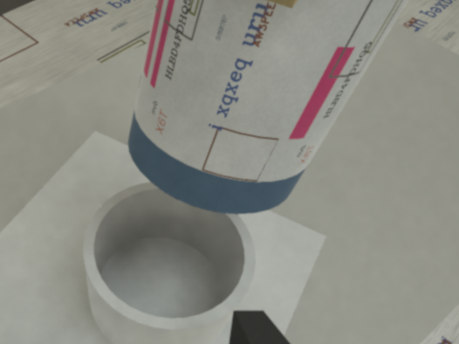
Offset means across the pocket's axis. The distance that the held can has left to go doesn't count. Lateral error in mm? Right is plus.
6.9 mm
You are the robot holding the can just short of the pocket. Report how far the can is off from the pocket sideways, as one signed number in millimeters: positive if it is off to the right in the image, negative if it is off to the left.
+6.9 mm
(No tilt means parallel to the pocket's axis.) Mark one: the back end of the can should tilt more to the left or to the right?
left
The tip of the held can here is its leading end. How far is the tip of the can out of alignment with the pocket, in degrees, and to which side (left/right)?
5 degrees, left
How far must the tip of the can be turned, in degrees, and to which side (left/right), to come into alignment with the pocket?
5 degrees, right
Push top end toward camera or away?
toward
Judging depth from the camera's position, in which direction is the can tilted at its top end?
Away from the camera's position
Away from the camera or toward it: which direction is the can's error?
Away from the camera.
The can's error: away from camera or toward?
Away from the camera.
